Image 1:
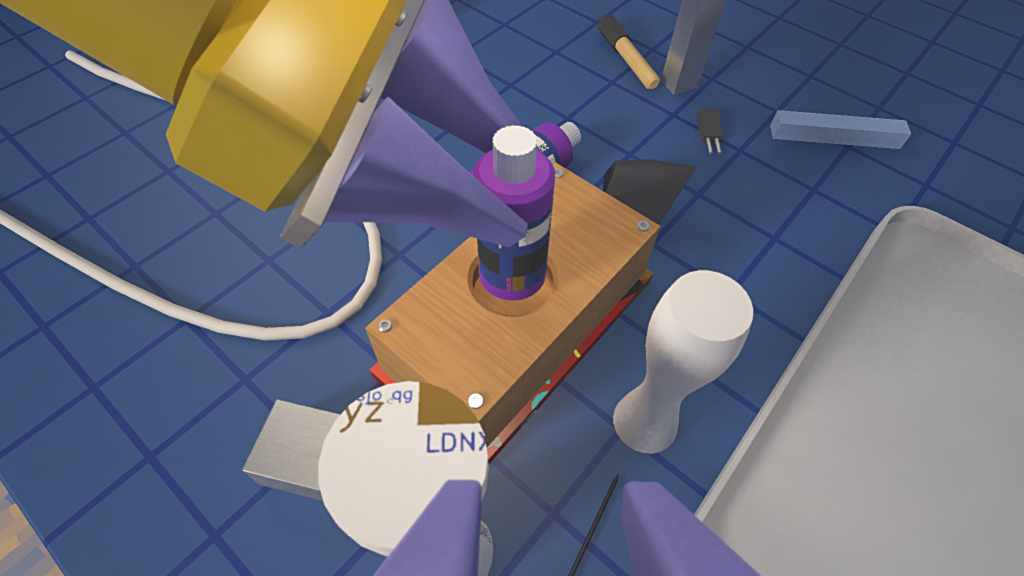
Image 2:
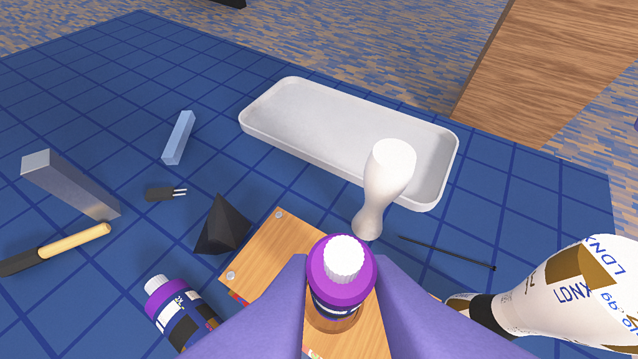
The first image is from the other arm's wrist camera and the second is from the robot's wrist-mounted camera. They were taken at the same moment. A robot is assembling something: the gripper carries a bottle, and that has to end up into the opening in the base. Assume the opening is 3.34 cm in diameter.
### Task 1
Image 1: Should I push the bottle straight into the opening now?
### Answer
Yes. It's lined up and straight, so push it straight in.
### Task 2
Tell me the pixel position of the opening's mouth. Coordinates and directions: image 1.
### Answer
(513,277)
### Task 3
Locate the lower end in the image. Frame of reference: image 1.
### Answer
(512,275)
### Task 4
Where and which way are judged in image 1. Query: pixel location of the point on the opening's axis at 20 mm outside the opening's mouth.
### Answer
(514,247)
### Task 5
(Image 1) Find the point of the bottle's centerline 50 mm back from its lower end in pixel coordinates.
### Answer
(514,187)
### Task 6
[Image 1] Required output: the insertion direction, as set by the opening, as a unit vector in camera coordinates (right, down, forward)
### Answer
[-0.02, 0.55, 0.83]
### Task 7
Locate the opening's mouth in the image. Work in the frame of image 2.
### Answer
(332,295)
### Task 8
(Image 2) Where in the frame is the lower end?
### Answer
(335,294)
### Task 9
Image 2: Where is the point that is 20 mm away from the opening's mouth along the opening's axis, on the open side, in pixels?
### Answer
(333,288)
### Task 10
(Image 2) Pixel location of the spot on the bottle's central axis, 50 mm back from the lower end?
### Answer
(340,270)
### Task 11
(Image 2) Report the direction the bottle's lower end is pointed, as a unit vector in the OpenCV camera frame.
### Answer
[0.00, 0.59, 0.81]
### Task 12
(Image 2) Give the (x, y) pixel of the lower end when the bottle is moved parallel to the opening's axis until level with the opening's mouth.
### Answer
(335,295)
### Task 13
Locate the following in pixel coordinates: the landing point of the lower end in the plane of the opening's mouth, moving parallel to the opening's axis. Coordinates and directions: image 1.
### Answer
(512,281)
